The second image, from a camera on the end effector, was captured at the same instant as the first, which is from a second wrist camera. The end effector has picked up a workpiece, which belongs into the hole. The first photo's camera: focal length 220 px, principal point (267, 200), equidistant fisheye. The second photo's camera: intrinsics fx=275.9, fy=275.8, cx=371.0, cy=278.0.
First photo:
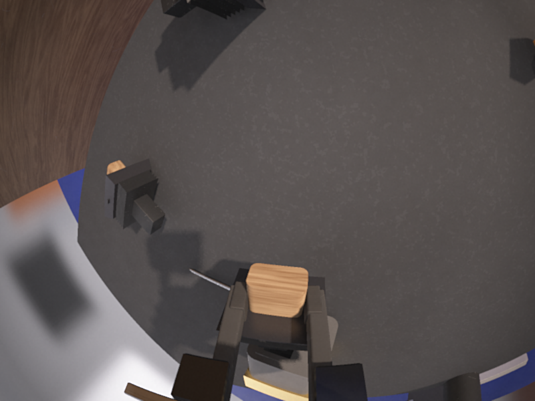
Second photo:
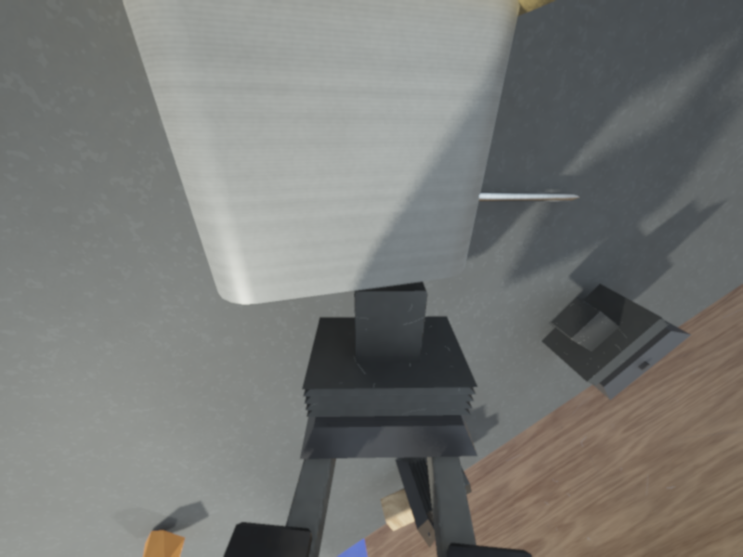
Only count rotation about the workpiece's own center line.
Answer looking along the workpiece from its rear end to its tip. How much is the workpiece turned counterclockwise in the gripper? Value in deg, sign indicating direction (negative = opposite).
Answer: -5
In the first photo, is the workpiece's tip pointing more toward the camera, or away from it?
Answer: away
